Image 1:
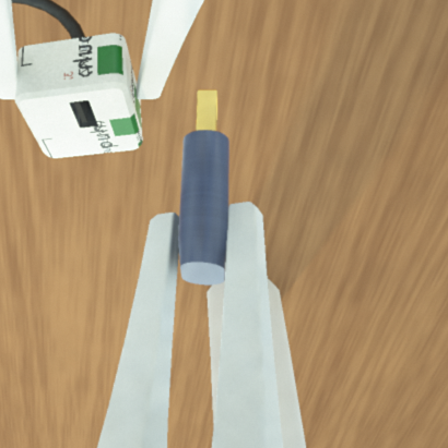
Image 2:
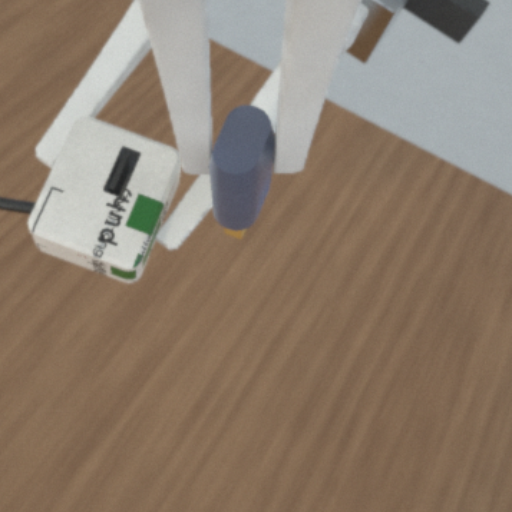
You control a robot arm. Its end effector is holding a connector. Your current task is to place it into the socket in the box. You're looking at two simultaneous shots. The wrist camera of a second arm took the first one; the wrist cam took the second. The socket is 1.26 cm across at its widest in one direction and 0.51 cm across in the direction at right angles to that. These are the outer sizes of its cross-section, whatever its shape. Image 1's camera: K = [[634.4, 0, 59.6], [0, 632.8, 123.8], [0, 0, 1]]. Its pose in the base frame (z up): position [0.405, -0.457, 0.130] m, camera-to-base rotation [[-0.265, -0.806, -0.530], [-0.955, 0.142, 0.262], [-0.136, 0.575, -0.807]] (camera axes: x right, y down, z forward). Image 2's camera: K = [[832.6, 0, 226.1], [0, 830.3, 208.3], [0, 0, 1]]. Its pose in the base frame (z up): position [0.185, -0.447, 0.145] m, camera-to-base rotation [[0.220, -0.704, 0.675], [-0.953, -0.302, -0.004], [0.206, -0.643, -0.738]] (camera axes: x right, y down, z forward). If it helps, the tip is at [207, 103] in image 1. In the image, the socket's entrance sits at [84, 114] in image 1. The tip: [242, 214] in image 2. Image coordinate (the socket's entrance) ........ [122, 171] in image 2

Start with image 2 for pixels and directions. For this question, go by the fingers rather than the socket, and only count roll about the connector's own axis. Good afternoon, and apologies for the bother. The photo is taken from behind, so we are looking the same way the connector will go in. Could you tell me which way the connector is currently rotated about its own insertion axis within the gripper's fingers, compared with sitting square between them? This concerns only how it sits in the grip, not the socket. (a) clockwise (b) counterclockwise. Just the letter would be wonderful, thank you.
a

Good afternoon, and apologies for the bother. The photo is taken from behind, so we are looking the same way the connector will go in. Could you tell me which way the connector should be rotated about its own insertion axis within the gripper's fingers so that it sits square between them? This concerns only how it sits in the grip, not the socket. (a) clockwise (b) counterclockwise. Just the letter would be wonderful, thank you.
b

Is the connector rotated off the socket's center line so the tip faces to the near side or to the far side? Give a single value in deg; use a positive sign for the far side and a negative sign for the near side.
-1

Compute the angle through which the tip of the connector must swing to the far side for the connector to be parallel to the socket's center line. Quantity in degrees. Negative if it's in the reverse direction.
1

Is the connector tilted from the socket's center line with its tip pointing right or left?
right

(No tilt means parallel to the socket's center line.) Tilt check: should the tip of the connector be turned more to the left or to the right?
left

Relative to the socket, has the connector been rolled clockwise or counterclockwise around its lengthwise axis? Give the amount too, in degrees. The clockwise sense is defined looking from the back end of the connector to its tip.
2 degrees clockwise

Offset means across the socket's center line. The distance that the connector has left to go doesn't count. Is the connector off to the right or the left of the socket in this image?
The right

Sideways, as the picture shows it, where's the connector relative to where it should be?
Too far right

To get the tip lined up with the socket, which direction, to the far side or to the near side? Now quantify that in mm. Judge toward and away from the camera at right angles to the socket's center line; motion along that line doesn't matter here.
6.4 mm to the far side

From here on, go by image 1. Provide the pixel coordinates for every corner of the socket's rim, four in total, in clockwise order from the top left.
[68, 102], [88, 99], [98, 126], [79, 128]

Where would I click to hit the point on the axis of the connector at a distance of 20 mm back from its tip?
[205, 177]

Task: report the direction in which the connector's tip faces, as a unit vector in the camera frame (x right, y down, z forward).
[0.14, -0.86, 0.49]

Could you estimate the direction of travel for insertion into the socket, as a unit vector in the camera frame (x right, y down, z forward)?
[0.02, -0.85, 0.53]

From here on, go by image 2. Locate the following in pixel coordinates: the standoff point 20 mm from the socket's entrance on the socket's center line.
[120, 139]

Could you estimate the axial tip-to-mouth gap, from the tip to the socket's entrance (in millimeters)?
1.0

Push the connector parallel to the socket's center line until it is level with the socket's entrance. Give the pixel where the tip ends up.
[241, 215]

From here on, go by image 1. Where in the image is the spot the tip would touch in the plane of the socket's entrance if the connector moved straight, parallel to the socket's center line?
[207, 99]
